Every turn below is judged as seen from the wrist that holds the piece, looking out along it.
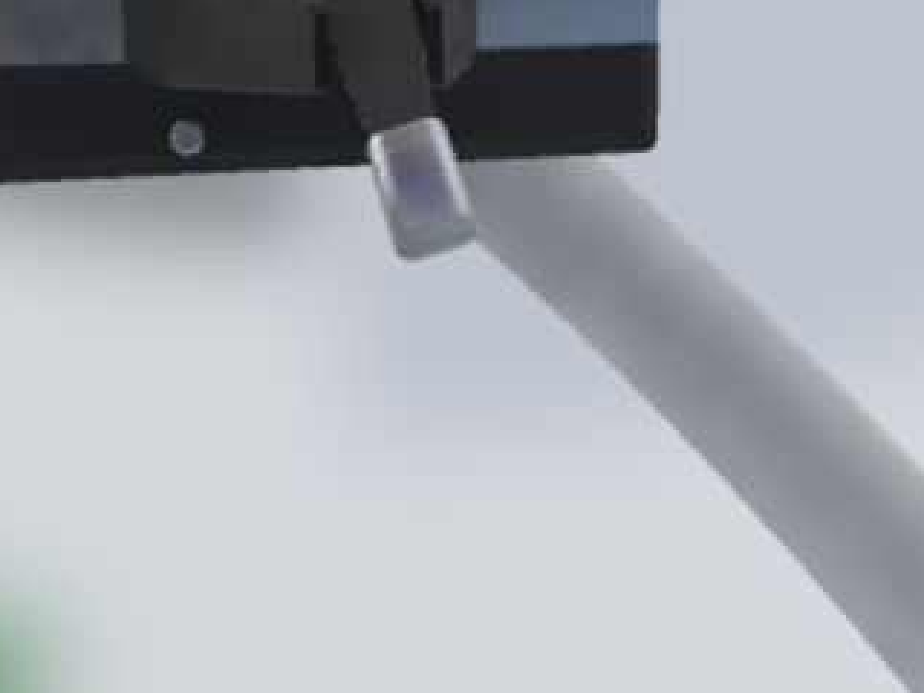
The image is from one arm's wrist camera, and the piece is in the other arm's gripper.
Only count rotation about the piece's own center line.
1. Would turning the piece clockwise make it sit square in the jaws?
No
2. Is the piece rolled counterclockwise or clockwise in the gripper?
Clockwise
